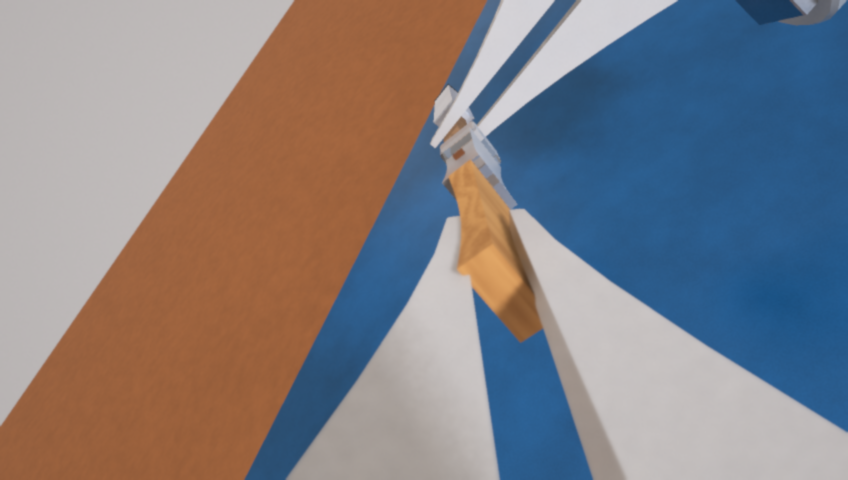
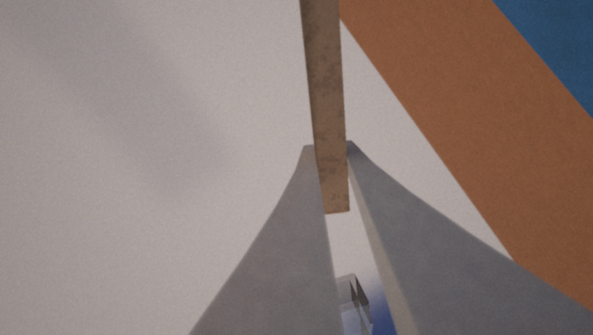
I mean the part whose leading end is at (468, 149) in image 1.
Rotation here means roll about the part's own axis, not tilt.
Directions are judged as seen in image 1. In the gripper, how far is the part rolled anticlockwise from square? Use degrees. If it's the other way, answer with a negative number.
31

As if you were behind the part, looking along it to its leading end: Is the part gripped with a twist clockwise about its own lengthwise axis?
No

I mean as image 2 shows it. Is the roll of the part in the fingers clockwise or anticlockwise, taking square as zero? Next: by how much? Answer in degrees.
31° clockwise

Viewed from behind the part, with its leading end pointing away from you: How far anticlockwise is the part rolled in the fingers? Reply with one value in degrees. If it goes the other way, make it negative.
31
